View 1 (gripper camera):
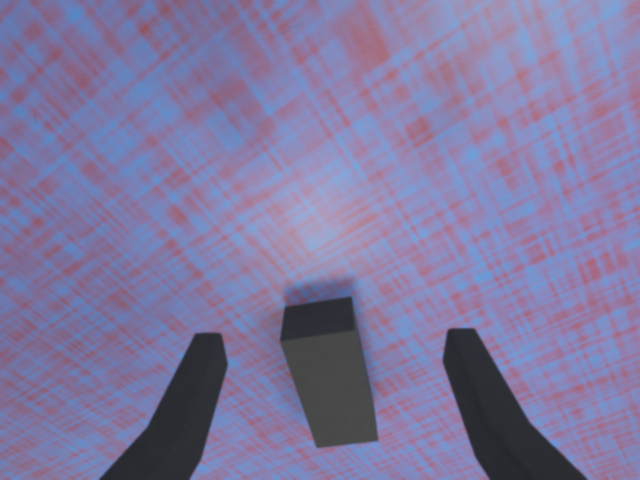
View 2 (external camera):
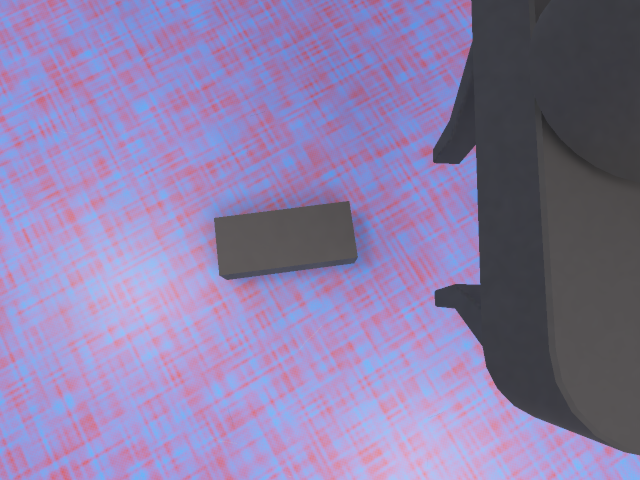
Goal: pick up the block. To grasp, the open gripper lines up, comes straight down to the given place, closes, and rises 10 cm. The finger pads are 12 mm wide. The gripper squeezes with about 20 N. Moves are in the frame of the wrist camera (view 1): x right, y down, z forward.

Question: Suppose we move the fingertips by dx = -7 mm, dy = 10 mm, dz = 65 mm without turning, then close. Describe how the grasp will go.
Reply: It's held firmly, and lifts cleanly.

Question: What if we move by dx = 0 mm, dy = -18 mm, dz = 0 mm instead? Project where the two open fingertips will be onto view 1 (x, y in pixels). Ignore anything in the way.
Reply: (225, 279) and (444, 274)

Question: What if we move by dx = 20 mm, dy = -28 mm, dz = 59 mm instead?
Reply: (308, 239) and (447, 236)

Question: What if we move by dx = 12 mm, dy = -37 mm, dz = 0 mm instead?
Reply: (272, 206) and (492, 200)

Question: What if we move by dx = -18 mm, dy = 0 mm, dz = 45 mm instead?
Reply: (206, 316) and (356, 313)

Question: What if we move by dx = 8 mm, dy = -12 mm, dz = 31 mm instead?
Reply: (270, 287) and (439, 284)

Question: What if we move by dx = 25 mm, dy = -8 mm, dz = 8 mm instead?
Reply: (323, 313) and (527, 309)
